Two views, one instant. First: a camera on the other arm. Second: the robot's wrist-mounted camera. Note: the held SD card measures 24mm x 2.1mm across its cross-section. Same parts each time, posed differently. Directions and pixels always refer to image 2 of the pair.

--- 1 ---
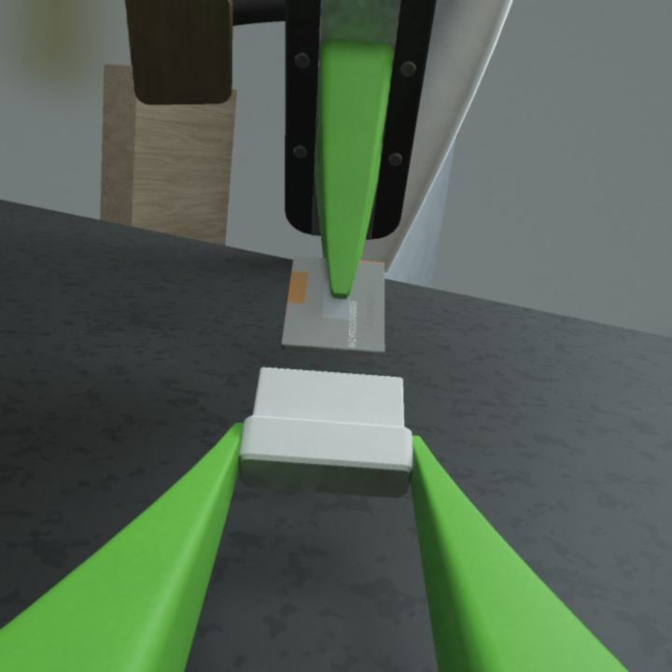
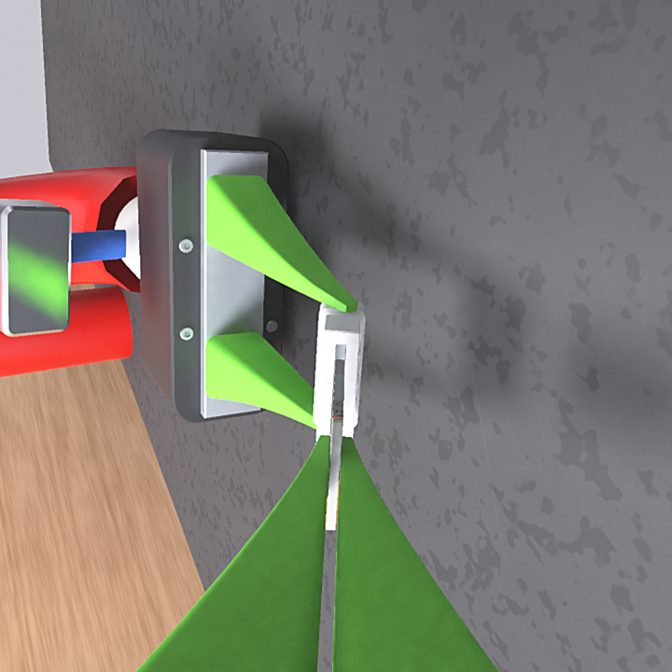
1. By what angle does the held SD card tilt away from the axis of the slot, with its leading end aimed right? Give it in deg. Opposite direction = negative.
0
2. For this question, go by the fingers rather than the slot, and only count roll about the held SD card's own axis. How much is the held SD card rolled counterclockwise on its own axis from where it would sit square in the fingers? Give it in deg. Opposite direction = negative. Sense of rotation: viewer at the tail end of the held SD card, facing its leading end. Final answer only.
0
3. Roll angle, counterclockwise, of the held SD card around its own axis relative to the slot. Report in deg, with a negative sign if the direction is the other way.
0

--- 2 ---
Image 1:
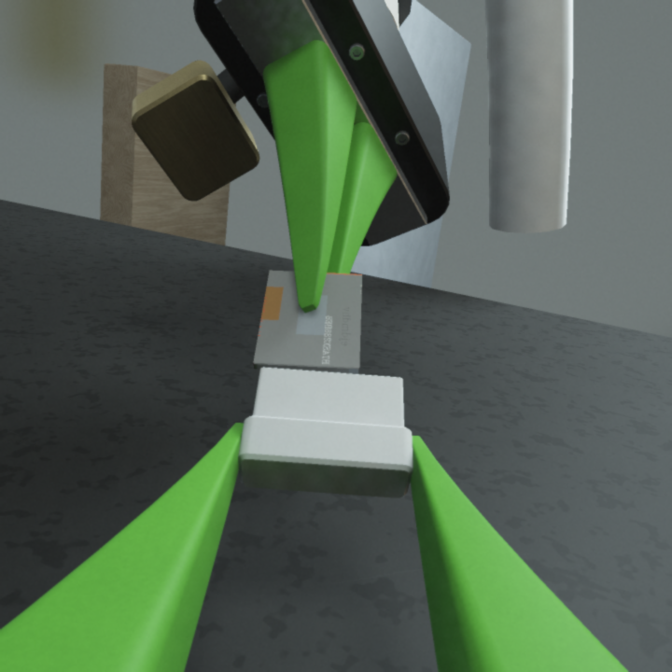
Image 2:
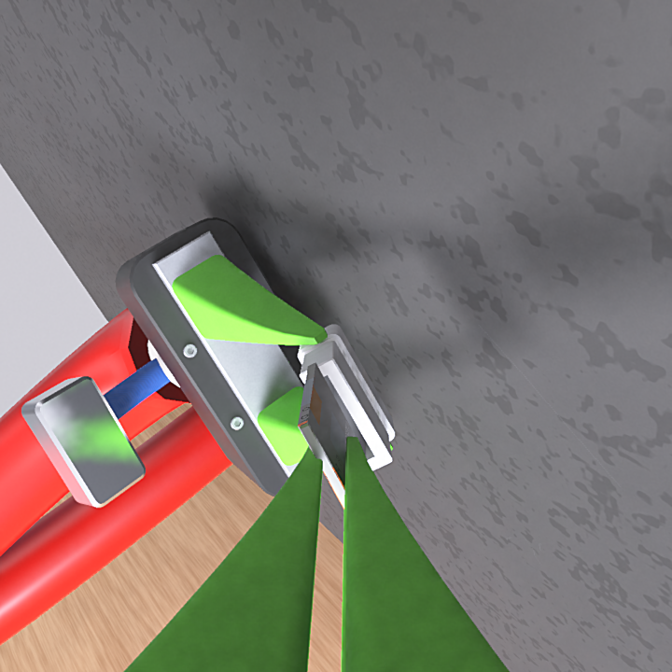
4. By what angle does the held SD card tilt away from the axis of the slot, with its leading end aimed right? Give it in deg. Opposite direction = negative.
0
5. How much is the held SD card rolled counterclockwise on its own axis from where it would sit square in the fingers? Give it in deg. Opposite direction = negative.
30
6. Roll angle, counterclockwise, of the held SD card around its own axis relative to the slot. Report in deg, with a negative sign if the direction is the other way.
-2

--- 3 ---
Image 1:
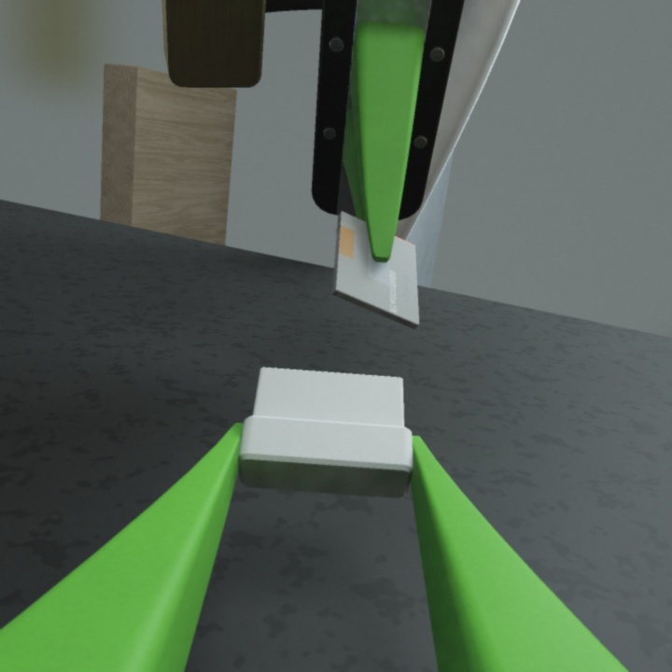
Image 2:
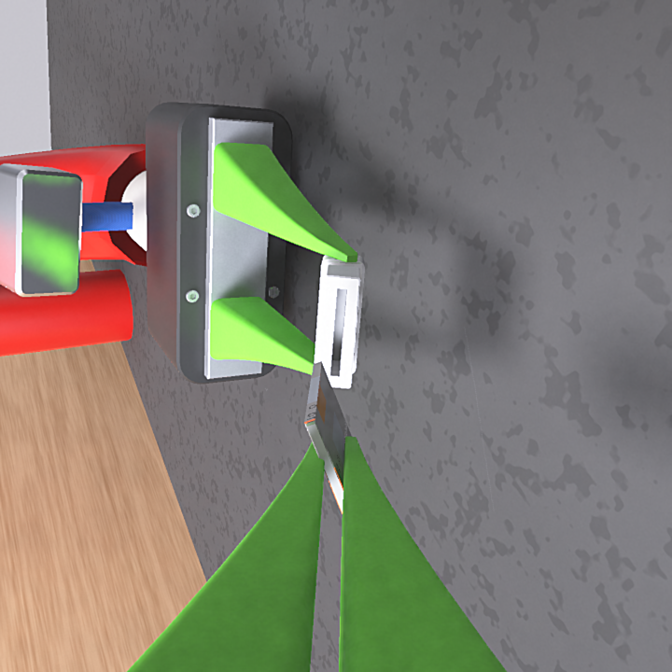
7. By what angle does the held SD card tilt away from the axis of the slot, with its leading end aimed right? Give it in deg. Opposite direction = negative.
0
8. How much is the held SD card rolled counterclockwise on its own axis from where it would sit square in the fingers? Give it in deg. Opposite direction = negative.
24
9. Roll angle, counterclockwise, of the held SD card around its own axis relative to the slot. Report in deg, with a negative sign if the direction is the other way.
25

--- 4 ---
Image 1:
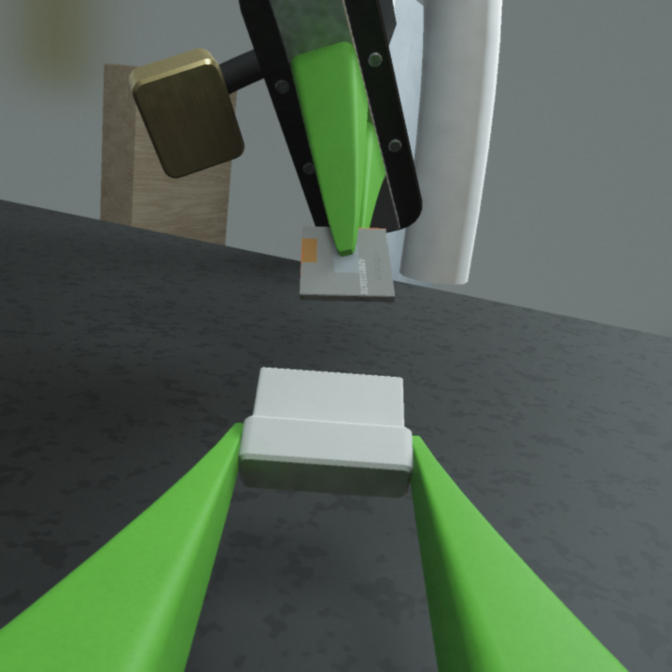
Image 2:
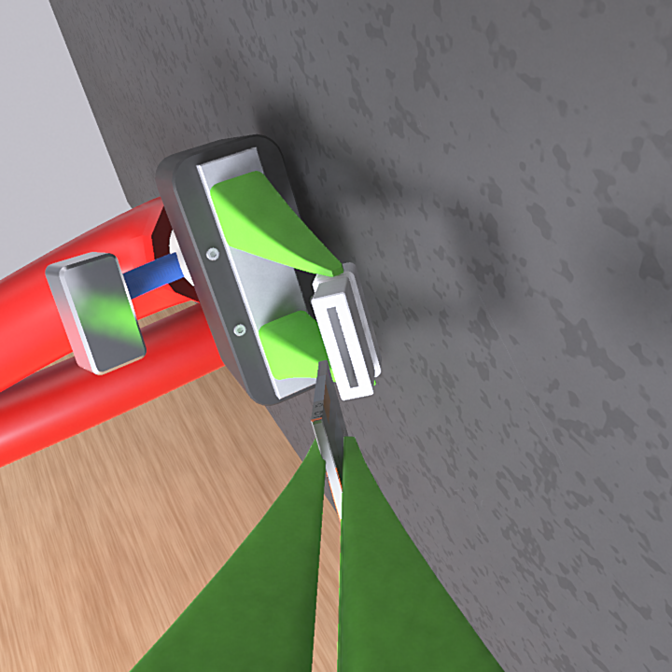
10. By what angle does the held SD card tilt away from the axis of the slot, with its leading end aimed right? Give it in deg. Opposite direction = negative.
-4
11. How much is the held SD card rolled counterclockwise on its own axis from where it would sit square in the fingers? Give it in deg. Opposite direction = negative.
18
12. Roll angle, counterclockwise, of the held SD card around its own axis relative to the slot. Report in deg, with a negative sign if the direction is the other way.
-1
